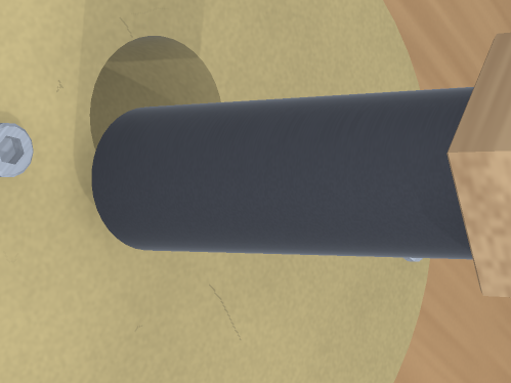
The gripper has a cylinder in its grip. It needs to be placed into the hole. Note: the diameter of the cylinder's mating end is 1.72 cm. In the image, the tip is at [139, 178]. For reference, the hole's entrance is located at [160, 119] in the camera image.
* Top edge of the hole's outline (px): [158, 35]
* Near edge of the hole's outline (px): [89, 118]
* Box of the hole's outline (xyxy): [90, 36, 223, 203]
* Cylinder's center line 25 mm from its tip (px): [299, 176]
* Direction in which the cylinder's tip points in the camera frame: [-0.87, 0.02, 0.49]
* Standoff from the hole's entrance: 1.3 mm
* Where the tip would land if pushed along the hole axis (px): [132, 178]
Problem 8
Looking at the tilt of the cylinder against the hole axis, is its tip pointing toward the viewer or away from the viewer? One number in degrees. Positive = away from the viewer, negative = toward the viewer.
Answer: -1
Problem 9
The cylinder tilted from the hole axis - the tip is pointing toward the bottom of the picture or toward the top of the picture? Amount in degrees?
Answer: 1 deg down
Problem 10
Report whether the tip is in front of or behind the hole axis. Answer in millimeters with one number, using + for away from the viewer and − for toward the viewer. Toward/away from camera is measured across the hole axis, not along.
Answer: -4.6
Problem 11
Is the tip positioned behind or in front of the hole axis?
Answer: In front
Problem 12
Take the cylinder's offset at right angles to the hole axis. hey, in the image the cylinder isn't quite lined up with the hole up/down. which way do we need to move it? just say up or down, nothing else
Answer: up
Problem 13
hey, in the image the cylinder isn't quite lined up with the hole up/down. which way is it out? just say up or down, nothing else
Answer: down
